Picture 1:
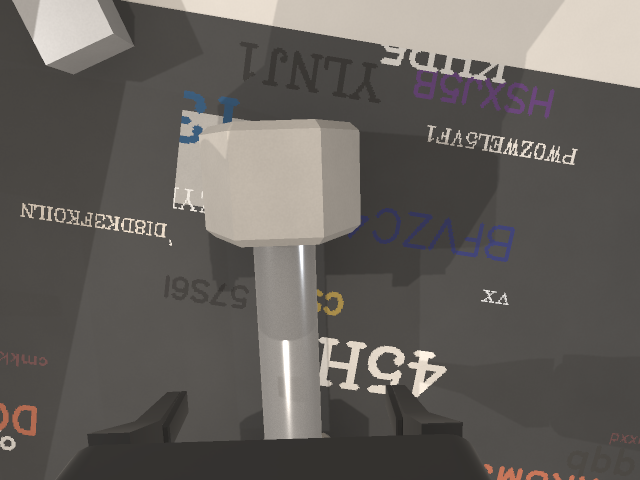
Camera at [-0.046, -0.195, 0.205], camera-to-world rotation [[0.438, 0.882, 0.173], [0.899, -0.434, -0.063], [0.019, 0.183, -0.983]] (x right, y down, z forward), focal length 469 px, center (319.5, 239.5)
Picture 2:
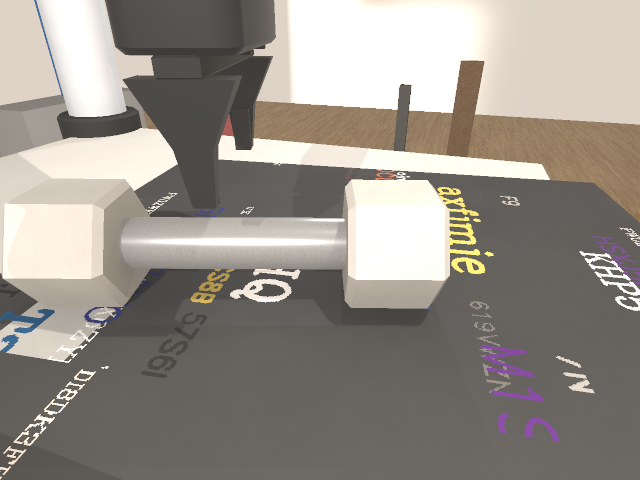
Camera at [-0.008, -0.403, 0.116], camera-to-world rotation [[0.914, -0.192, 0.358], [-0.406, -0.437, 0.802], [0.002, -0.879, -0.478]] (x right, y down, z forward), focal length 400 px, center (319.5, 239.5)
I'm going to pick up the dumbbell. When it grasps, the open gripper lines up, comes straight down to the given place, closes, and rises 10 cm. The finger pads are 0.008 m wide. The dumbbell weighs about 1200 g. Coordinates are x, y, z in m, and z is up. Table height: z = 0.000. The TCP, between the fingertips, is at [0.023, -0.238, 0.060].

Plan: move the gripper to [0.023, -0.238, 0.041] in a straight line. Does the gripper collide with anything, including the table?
No
